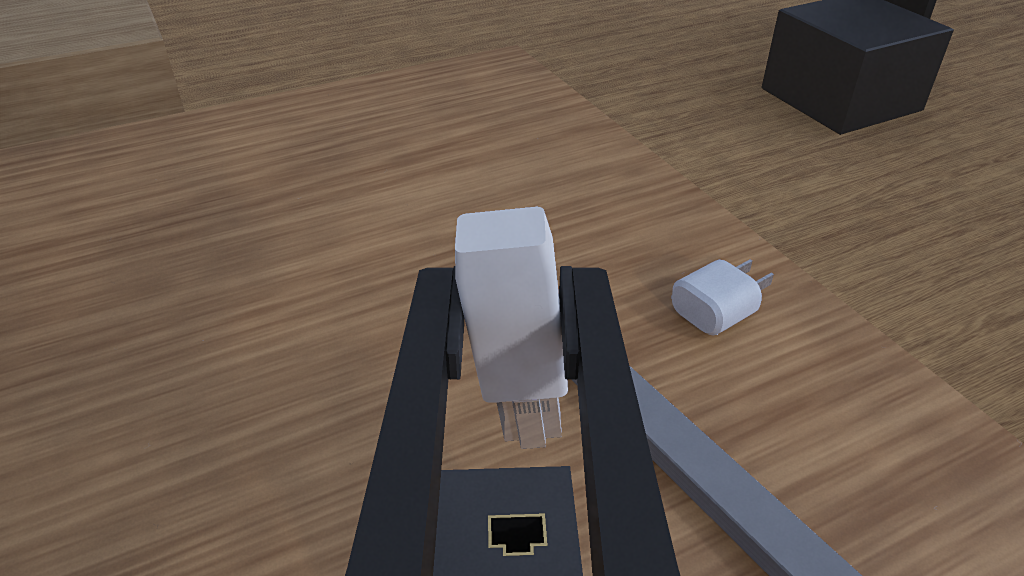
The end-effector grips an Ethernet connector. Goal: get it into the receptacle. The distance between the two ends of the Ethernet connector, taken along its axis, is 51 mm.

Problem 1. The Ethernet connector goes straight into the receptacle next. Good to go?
Not yet. Swing the Ethernet connector's tail end 7° right and 2° to the far side, pivoting on its tip. Turn it 2° counterclockwise, as seen from its tail end. Move the Ethernet connector 3 mm left. Then push it straight in.
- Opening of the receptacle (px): (517, 530)
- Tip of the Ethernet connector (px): (532, 426)
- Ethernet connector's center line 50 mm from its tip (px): (501, 235)
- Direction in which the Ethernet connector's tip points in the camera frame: [0.12, 0.73, 0.67]
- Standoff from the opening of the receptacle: 37 mm
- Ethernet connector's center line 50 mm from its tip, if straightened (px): (538, 226)
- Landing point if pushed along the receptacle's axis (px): (530, 530)
